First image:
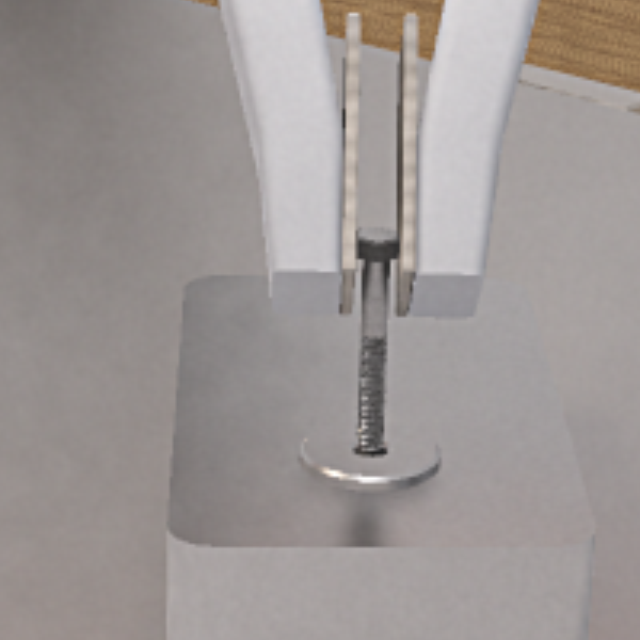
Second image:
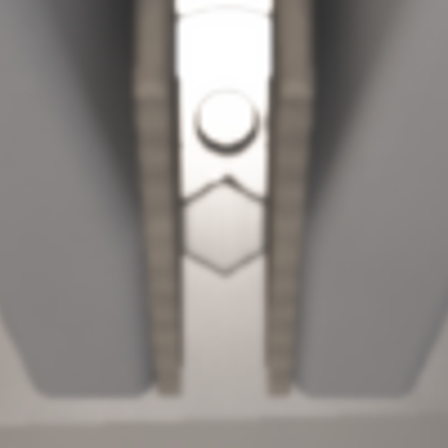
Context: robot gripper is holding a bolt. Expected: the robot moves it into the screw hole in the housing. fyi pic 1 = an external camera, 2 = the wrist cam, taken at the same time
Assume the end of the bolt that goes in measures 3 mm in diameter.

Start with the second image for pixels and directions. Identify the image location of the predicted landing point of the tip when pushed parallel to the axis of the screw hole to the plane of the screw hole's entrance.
[223, 191]
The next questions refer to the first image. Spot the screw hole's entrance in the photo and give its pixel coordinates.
[370, 447]
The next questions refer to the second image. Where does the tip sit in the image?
[223, 193]
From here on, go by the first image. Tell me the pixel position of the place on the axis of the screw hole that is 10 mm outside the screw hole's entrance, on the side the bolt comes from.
[373, 363]
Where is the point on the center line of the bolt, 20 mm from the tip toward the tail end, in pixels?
[376, 272]
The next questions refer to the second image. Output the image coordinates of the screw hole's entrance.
[226, 122]
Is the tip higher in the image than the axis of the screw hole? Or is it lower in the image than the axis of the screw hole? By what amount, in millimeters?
lower, 4.6 mm
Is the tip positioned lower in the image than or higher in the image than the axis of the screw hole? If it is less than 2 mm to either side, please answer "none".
lower
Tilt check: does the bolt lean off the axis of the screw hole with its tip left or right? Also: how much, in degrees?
0°
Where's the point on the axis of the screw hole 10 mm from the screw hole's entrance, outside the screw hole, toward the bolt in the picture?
[227, 129]
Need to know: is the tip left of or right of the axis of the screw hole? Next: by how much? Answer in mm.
left, 0.2 mm
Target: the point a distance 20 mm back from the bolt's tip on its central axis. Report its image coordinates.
[223, 220]
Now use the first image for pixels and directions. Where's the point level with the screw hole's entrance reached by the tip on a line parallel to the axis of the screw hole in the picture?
[369, 465]
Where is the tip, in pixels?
[370, 444]
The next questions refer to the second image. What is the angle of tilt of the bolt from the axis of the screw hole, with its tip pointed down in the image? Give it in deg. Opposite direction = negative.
0
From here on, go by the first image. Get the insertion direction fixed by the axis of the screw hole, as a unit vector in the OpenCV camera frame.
[-0.05, 0.94, 0.33]
